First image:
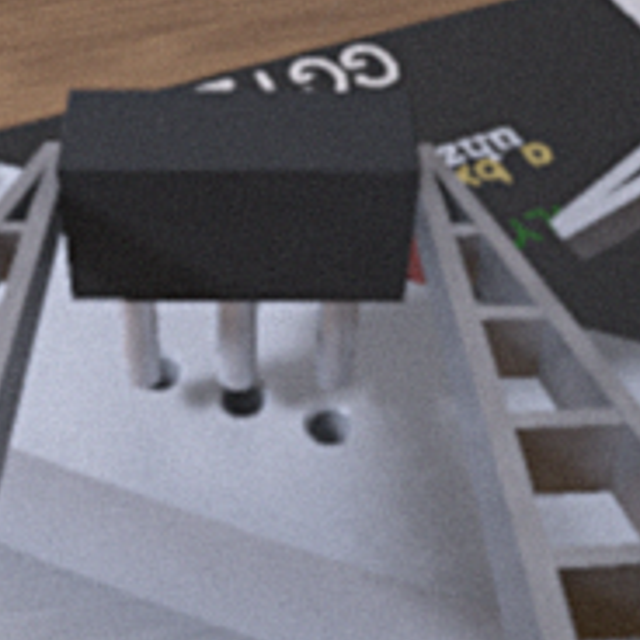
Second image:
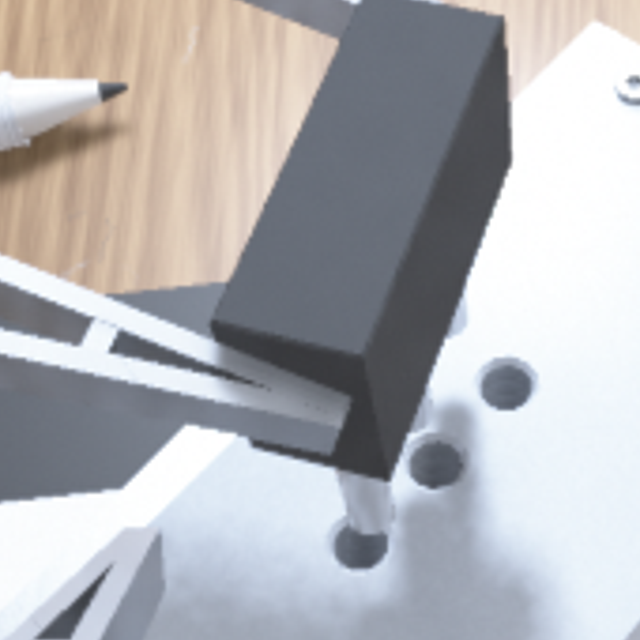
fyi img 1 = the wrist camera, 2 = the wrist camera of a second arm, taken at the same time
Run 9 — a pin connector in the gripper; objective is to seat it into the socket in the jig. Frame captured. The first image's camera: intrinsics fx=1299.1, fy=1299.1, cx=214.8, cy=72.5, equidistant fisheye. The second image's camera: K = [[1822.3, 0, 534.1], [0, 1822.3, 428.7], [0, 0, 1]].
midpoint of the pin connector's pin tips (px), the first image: (237, 375)
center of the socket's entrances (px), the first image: (243, 397)
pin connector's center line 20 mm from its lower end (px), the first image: (238, 266)
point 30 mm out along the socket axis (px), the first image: (245, 237)
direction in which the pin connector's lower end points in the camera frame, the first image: [0.01, 0.79, 0.62]
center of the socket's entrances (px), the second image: (434, 461)
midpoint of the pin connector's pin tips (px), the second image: (410, 413)
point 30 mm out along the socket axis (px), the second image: (407, 300)
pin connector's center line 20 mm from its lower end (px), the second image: (390, 303)
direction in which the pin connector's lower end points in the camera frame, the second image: [0.03, 0.50, 0.86]
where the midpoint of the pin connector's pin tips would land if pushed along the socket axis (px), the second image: (417, 449)
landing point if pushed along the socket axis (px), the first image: (237, 411)
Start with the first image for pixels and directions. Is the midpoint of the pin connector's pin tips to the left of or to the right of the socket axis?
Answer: left
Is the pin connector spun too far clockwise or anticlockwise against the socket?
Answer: anticlockwise
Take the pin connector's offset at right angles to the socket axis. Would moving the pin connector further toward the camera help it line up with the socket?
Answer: No
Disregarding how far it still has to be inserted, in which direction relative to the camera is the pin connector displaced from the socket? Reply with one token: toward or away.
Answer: toward
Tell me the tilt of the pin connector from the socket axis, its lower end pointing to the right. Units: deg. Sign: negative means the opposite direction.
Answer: 0
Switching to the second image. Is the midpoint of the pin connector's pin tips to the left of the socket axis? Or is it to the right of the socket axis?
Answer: left
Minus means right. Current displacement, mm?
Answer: 1.6 mm
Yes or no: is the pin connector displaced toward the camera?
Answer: No
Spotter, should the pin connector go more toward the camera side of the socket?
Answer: Yes
